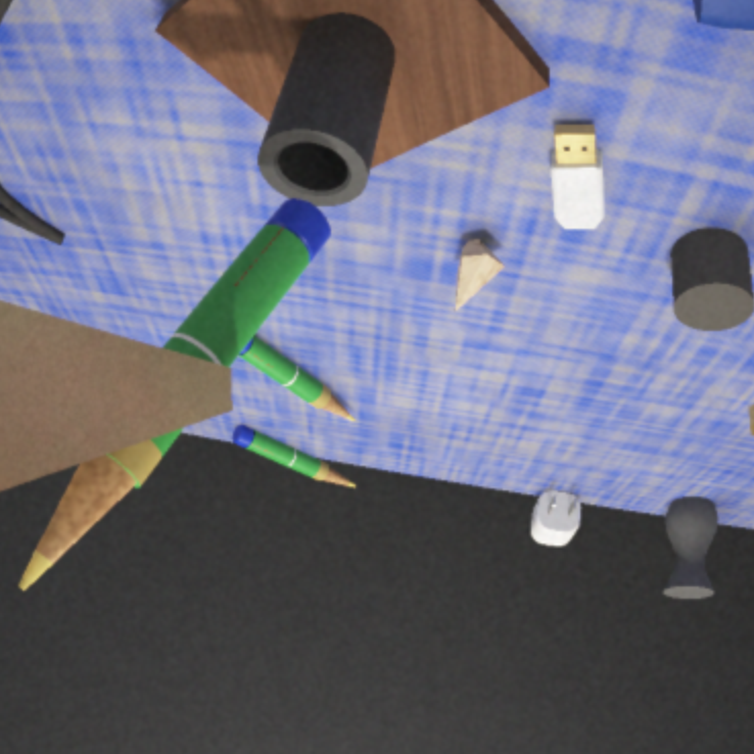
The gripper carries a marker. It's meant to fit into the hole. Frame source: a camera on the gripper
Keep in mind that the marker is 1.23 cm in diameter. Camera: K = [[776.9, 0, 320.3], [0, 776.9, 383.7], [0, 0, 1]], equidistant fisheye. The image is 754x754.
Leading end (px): (308, 218)
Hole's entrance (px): (312, 170)
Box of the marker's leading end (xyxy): [287, 199, 329, 236]
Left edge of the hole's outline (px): (277, 160)
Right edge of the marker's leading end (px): (328, 230)
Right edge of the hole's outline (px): (346, 179)
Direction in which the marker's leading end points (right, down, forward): [0.52, -0.75, 0.42]
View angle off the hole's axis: 49°
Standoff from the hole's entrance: 20.6 mm
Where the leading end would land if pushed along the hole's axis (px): (327, 149)
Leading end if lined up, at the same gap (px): (292, 237)

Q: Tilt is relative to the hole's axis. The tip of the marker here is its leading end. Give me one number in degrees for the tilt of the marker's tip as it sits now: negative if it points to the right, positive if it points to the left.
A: -20°

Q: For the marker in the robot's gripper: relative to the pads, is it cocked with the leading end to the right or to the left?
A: Right

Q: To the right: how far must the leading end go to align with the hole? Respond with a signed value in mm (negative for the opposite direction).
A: -2.1

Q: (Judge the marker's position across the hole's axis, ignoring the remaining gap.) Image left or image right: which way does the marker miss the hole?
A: Image right

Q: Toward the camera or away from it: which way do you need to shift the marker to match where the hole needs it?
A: Away
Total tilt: 20°
